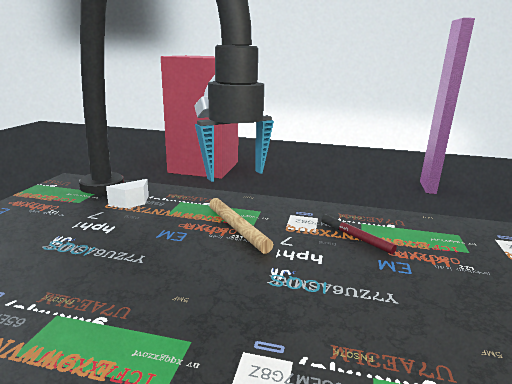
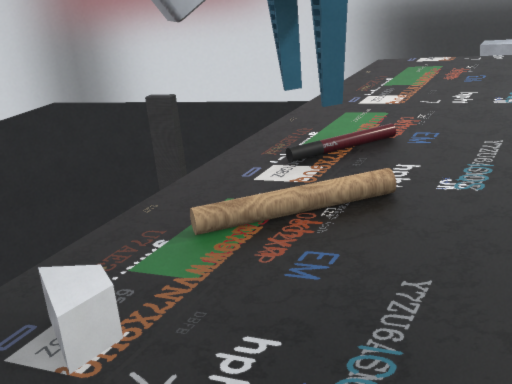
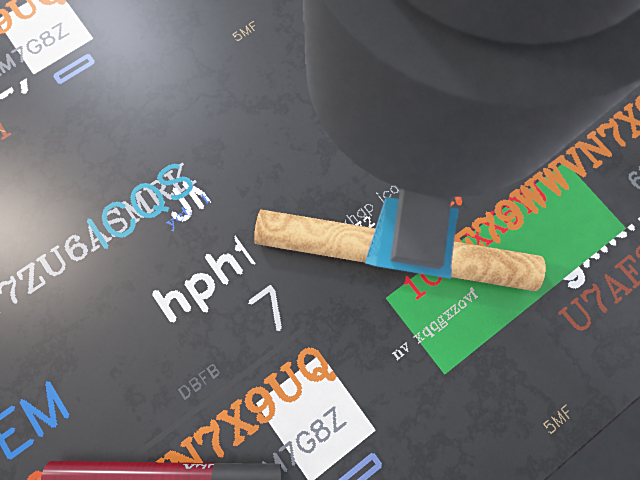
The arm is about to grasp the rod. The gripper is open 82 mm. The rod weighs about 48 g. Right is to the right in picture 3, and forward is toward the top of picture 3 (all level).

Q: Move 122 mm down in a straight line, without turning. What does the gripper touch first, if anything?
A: The table
